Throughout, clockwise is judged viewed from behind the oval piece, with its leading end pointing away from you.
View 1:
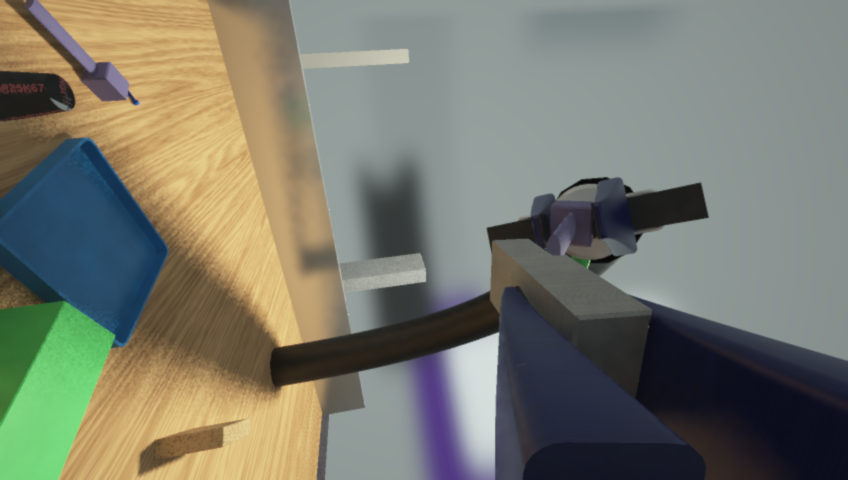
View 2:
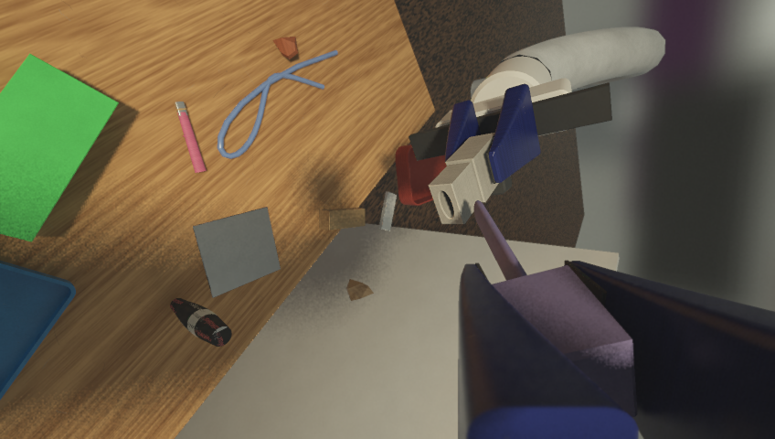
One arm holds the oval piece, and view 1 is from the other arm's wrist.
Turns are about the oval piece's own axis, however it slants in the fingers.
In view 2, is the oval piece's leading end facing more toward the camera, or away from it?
away

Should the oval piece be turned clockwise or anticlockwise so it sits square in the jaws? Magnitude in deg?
15.9° clockwise
